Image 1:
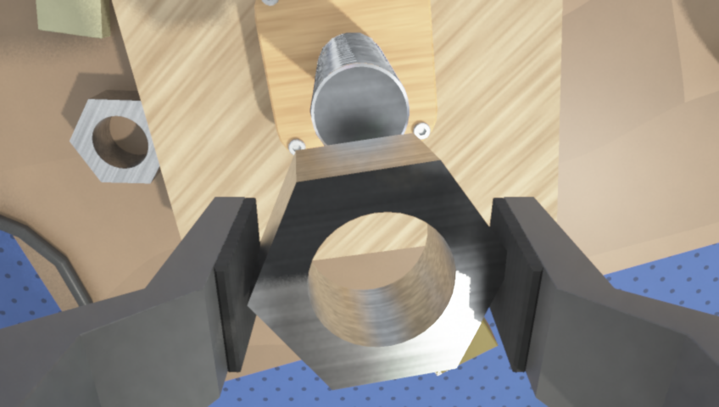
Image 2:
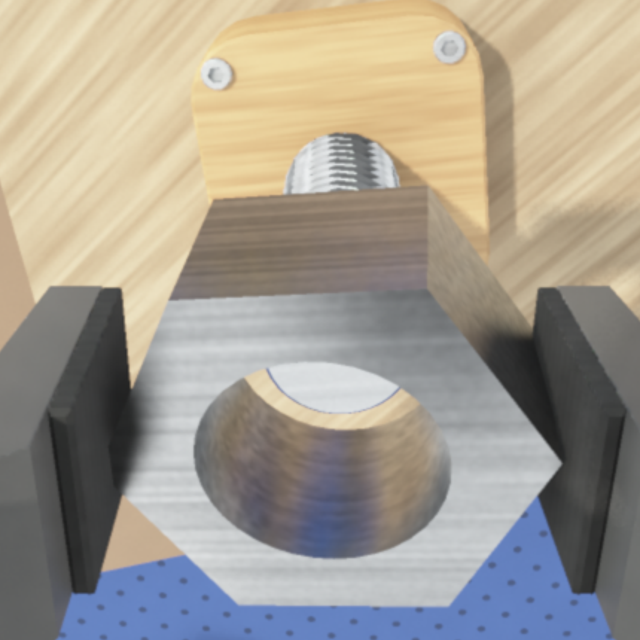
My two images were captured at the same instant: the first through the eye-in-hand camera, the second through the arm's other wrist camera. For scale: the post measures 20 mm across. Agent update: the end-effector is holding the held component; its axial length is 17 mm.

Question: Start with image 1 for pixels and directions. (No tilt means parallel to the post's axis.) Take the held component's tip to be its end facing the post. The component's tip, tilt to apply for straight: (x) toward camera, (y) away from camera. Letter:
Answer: x

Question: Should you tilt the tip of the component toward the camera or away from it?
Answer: toward

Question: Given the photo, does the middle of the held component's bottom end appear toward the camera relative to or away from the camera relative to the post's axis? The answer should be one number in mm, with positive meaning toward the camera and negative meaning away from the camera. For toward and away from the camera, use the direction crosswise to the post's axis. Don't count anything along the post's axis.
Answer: -15

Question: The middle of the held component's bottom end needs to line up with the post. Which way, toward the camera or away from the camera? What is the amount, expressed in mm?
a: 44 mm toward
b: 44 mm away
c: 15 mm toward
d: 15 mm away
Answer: c

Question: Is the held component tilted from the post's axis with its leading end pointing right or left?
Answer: left

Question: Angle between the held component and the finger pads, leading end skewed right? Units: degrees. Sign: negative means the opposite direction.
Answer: -7
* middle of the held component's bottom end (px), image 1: (367, 234)
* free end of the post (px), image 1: (360, 114)
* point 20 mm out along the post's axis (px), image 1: (366, 144)
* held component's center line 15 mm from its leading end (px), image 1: (380, 276)
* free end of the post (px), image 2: (338, 352)
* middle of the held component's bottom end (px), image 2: (338, 345)
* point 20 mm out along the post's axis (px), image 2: (336, 452)
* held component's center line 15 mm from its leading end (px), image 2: (323, 450)
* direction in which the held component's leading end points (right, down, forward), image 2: [0.11, -0.53, 0.84]
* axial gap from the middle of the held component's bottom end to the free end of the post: 23 mm
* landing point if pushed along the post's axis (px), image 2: (340, 243)
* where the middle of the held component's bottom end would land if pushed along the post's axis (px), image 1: (360, 184)

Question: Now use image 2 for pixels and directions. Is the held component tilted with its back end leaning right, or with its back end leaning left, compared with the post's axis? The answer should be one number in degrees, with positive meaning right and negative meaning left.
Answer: -4

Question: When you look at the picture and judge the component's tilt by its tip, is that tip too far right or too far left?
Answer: The tip is too far right.
